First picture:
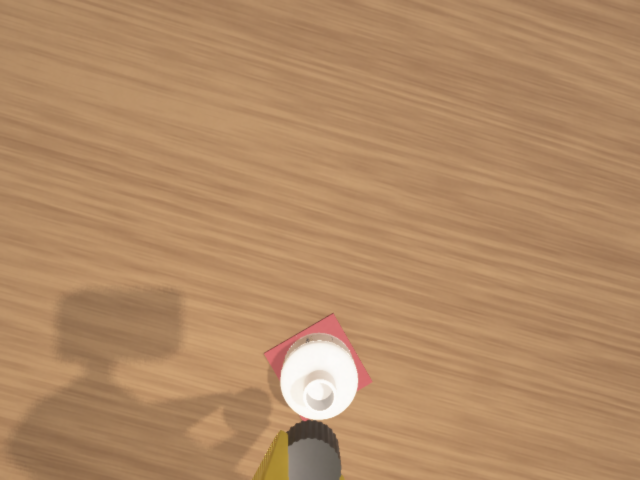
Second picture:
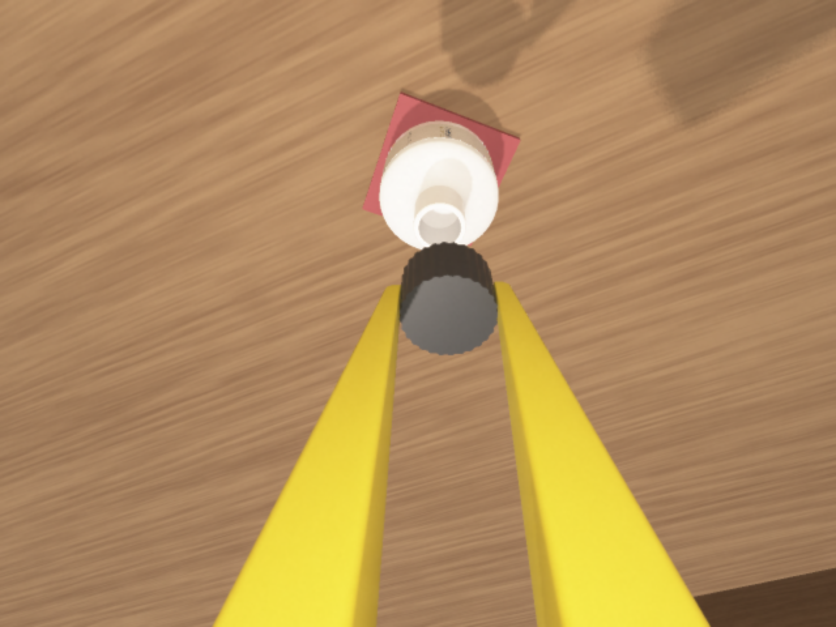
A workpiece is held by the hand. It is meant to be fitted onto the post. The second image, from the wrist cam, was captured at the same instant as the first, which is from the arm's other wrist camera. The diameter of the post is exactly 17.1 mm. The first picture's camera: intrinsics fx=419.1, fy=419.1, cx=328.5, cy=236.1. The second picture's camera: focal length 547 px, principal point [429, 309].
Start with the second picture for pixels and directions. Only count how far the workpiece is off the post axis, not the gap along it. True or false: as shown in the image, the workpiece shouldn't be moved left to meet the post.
False
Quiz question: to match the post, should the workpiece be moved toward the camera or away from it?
Away from it
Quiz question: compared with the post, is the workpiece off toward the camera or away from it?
Toward it
